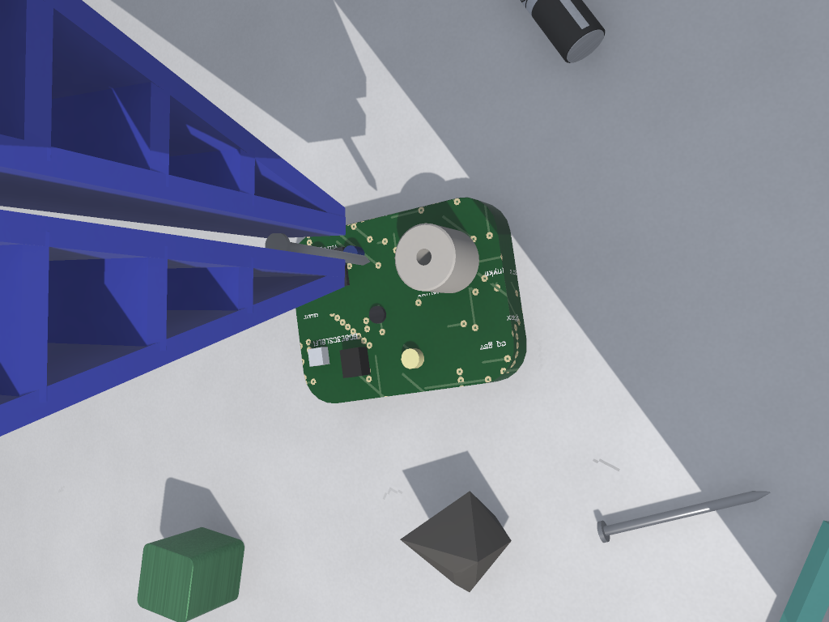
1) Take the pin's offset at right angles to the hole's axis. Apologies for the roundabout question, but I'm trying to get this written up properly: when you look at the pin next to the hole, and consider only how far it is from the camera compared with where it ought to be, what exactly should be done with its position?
Move it closer to the camera
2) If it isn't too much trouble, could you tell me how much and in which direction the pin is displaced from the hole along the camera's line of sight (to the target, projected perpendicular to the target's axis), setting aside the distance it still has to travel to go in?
9 mm away from the camera
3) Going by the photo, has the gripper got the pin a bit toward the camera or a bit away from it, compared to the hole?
A bit away from the camera, 9 mm.
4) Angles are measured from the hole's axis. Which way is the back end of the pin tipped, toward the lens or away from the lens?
Toward the lens
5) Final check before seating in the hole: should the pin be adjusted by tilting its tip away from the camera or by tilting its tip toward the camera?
It should be adjusted by tilting its tip 3° toward the camera.
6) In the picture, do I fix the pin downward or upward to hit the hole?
Fix it upward in the picture.
